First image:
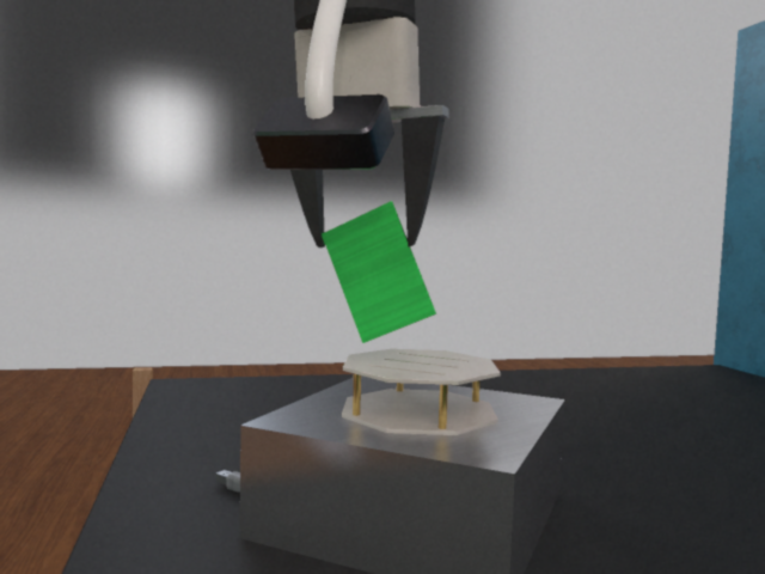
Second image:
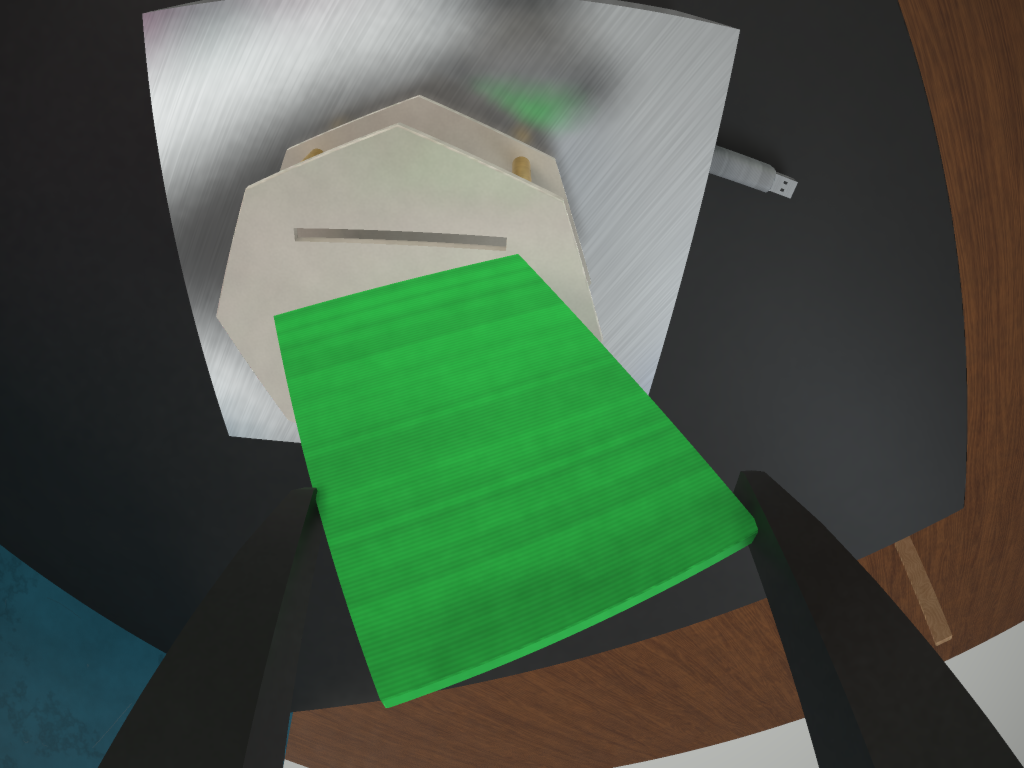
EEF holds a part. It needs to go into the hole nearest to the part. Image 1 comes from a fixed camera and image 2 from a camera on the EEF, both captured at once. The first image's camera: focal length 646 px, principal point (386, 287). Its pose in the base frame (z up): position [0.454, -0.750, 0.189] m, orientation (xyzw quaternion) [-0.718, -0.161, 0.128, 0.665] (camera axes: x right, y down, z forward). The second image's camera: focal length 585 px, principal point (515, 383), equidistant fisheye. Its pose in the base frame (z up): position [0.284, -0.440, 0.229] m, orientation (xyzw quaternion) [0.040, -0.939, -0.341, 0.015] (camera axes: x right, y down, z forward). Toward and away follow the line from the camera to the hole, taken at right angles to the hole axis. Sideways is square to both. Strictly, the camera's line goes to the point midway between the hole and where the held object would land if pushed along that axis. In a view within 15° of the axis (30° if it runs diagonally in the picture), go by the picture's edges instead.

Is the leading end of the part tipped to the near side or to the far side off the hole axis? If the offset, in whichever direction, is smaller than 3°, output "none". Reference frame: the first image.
near side
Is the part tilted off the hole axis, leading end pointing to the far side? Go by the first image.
no
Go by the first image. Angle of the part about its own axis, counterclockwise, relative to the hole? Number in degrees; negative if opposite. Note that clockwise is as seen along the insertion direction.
5
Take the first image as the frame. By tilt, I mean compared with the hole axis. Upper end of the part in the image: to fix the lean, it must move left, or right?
right
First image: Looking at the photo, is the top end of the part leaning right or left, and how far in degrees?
Left, 23°
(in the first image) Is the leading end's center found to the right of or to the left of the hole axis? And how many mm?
left, 5.3 mm
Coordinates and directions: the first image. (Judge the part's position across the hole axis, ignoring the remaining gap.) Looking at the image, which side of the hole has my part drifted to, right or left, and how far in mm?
Left, 5.3 mm
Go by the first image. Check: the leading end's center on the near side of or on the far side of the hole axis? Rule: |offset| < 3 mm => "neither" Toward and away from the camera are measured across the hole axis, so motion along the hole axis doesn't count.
neither
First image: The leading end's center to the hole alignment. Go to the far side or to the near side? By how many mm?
near side, 0.5 mm
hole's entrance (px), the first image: (406, 369)
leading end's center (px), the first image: (399, 329)
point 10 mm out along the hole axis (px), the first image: (406, 354)
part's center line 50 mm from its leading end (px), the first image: (370, 255)
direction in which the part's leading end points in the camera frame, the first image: [0.36, 0.93, -0.10]
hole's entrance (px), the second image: (397, 237)
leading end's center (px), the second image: (400, 287)
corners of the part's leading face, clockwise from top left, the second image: (273, 315), (517, 253), (517, 266), (277, 328)
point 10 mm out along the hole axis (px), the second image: (389, 257)
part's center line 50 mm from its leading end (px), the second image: (502, 466)
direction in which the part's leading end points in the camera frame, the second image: [-0.42, -0.61, 0.67]
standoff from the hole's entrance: 25.6 mm
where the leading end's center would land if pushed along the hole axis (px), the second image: (418, 233)
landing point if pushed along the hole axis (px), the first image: (397, 369)
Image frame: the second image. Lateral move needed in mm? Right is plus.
-4.3 mm
